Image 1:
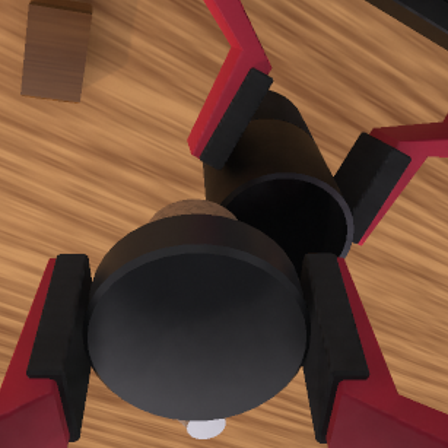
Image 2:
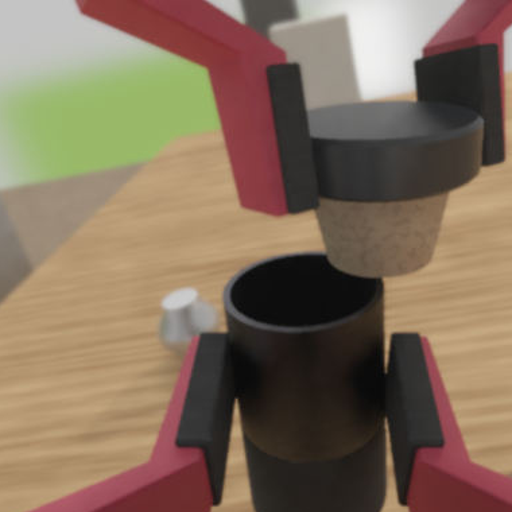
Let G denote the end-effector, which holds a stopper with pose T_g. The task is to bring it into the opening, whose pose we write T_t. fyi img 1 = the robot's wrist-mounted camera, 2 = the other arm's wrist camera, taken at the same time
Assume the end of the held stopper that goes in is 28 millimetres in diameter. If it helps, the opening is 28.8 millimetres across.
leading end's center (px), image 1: [193, 243]
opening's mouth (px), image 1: [280, 236]
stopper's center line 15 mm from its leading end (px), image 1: [195, 288]
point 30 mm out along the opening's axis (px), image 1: [309, 338]
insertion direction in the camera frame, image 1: [0.00, -0.40, 0.92]
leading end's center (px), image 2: [379, 253]
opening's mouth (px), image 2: [303, 285]
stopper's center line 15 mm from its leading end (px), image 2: [378, 186]
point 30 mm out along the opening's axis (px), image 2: [291, 135]
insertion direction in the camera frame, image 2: [0.06, 0.93, 0.36]
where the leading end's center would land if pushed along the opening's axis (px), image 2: [379, 258]
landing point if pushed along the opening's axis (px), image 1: [193, 239]
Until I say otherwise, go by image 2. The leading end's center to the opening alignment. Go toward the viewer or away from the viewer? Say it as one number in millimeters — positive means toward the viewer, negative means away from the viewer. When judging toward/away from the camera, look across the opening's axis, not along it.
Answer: 10.7
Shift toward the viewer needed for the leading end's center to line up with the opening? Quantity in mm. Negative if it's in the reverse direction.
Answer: 10.7
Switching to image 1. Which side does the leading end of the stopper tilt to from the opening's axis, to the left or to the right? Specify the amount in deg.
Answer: 0 degrees
